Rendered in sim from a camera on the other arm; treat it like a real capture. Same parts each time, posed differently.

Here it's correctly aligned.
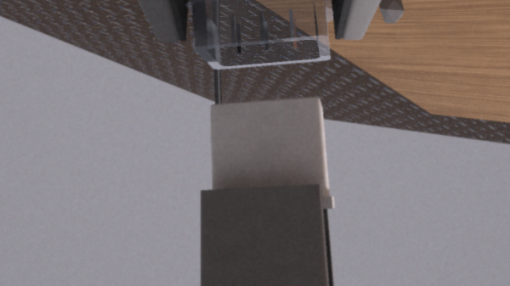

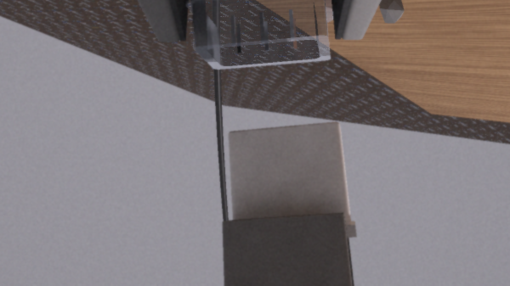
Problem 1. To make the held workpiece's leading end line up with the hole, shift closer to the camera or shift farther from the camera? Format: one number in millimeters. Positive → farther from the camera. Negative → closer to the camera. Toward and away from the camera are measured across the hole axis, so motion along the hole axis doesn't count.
0.0
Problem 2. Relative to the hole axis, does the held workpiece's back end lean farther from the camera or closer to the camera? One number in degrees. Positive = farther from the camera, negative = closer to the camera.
0
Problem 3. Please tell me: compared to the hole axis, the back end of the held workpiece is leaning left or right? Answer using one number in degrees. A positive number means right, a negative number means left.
1
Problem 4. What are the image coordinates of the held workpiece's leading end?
(286, 130)
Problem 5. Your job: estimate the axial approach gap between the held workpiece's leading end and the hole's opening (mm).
15.9

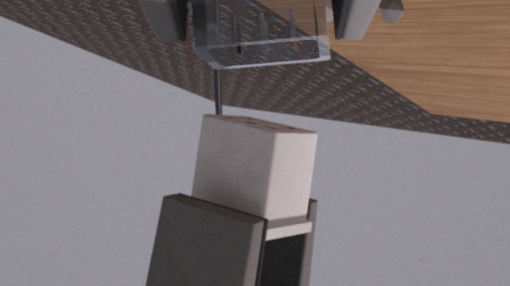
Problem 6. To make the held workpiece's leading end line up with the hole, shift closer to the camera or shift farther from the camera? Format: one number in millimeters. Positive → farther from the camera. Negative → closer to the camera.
-5.1
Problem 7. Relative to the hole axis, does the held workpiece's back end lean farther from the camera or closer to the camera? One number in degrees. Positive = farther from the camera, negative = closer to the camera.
13
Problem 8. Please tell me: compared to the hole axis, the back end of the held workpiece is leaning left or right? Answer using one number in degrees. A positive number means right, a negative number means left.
-11
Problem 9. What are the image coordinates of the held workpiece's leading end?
(259, 122)
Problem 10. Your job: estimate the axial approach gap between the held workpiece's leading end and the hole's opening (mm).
13.4

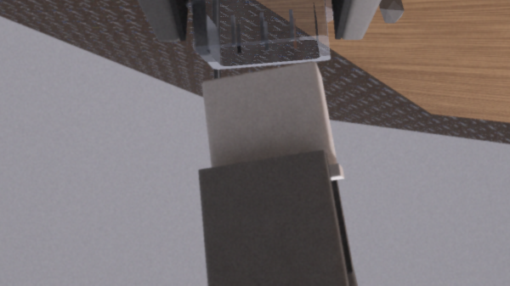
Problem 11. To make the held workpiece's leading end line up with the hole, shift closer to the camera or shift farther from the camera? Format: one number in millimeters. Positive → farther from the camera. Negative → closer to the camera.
7.3
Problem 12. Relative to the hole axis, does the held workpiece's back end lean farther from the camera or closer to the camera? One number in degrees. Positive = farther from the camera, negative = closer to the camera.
-1
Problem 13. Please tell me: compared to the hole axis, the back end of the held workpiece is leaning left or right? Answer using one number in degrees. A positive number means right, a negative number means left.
5
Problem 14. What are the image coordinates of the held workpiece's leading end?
(263, 78)
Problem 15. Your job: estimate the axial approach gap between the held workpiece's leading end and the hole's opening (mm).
6.8

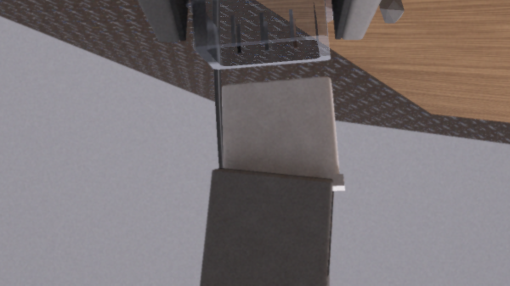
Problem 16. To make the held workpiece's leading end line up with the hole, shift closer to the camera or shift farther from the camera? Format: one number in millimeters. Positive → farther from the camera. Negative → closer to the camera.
0.1
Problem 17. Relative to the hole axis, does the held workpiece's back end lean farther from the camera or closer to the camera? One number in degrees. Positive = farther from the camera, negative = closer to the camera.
-2
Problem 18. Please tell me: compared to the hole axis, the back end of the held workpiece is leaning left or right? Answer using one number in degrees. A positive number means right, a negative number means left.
0
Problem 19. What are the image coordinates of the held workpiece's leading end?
(279, 88)
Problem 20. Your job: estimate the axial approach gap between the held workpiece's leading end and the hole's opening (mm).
7.5

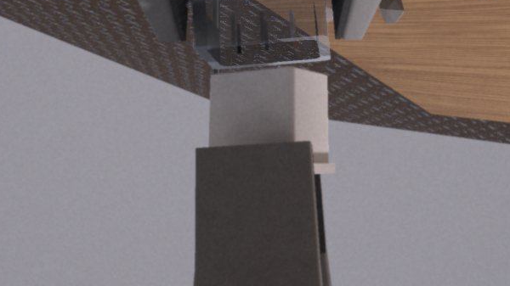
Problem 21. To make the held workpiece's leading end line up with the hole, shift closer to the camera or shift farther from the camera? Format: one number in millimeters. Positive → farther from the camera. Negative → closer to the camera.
-3.1
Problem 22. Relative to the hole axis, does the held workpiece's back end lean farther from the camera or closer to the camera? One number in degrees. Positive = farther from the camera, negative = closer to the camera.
5
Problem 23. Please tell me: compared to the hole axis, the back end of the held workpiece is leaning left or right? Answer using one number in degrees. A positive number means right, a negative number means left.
-4
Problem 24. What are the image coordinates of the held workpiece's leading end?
(268, 74)
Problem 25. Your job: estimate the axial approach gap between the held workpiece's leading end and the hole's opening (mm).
3.6
